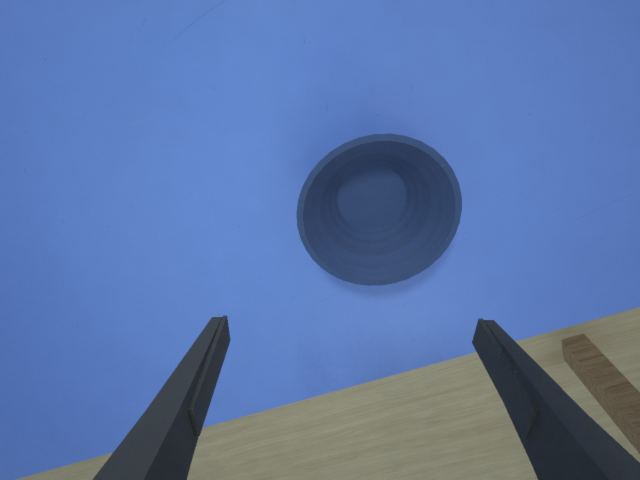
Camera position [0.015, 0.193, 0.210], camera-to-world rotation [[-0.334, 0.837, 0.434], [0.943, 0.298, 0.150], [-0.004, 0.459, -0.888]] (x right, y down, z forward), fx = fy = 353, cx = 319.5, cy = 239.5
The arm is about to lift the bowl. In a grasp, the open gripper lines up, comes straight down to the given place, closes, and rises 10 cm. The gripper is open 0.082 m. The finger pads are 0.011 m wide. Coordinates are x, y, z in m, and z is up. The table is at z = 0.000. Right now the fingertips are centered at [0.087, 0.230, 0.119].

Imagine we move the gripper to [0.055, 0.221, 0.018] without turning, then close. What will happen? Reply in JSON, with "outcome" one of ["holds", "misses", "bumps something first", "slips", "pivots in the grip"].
{"outcome": "bumps something first"}
